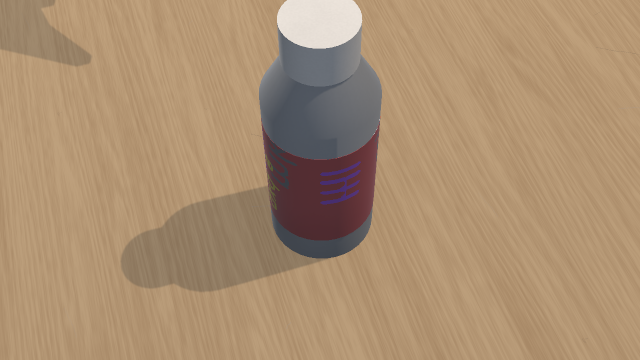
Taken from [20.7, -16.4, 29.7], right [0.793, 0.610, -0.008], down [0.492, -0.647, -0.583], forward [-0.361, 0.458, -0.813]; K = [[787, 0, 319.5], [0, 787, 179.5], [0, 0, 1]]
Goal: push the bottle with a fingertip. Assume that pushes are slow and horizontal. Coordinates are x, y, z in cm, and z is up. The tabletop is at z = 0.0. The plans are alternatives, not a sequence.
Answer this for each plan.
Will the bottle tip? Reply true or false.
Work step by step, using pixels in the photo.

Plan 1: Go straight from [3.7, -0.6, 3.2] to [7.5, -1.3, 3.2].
Center of mass: [320, 144]
Path: [238, 110] to [293, 161]
The push is 3.2 cm up, and the edge of the base is 2.2 cm past the center of mass.
Tipping takes table friction over about 0.7, and most tables have less.
Answer: false

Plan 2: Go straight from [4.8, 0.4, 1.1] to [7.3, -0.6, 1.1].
Center of mass: [320, 144]
Path: [273, 136] to [302, 176]
The push is 1.1 cm up, and the edge of the base is 2.2 cm past the center of mass.
Tipping takes table friction over about 2.0, and most tables have less.
Answer: false
